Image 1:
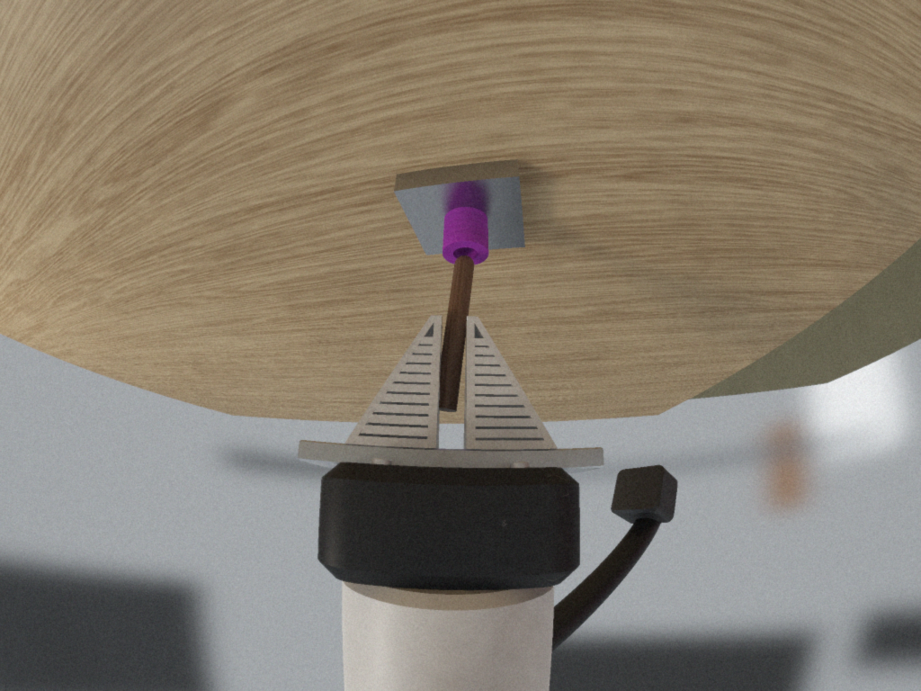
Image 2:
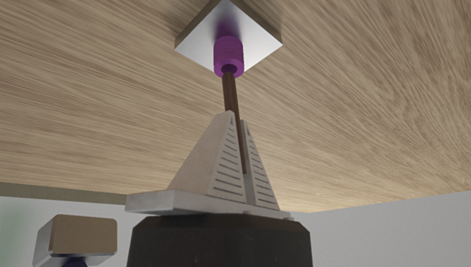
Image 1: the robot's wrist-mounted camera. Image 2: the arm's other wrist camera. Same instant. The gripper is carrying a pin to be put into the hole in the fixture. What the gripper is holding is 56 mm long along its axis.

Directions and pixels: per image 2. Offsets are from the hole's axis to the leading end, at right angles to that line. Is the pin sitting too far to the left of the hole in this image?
Yes
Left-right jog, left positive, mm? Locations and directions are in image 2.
-0.9 mm
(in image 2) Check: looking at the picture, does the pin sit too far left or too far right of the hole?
Too far left
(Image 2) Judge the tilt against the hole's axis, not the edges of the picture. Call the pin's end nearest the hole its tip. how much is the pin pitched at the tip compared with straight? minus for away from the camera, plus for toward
+4°
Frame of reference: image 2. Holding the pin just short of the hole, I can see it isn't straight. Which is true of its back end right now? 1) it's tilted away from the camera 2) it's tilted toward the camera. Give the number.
1
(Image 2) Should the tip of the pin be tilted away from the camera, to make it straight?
Yes
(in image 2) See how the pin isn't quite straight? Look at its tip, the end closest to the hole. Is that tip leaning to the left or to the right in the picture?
Left
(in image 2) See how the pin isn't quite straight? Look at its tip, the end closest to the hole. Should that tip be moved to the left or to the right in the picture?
Right
